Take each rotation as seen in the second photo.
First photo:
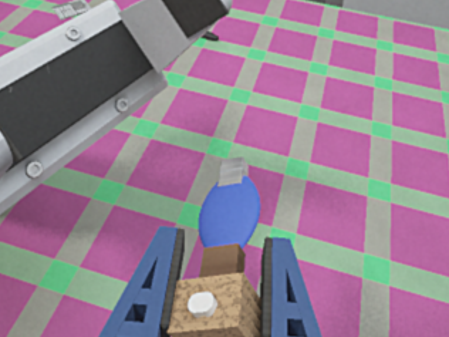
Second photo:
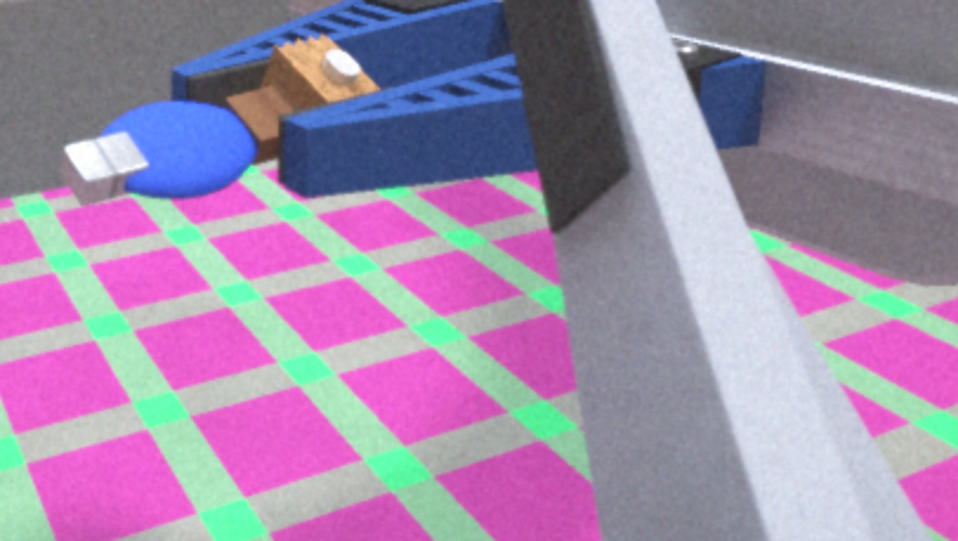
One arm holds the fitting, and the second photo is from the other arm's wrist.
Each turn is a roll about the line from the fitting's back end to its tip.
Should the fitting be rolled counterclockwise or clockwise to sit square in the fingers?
counterclockwise
